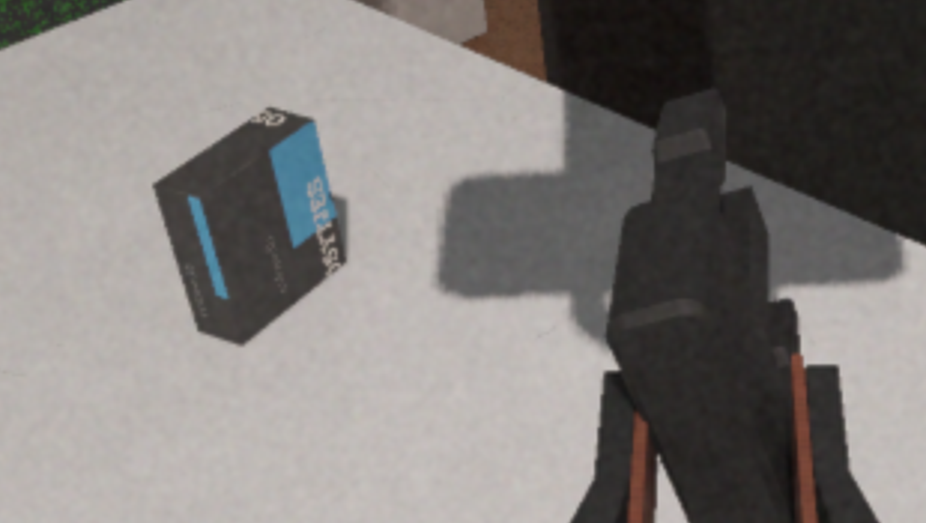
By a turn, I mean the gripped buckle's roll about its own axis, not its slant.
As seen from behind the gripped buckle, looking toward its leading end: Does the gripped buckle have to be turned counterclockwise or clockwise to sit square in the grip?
Clockwise
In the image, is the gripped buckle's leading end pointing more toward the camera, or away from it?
Away
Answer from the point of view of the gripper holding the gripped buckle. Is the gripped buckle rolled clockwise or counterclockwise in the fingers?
Counterclockwise
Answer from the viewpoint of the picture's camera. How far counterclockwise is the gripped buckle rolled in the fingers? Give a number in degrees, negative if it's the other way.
17
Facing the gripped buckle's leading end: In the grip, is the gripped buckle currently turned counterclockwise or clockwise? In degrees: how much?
Clockwise, 17°
